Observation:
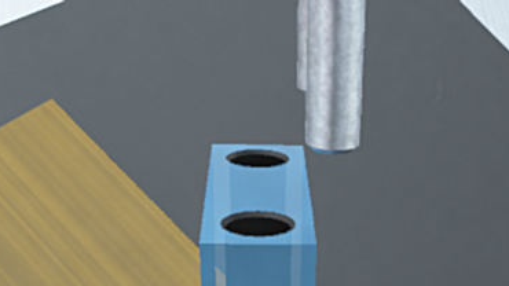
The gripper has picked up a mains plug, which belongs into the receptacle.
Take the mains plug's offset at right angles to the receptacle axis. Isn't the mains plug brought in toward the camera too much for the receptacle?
Yes

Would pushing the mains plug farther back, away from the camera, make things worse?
No

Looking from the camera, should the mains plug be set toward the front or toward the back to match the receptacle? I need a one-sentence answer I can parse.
It should be set toward the back.

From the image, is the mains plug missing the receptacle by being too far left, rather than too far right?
No
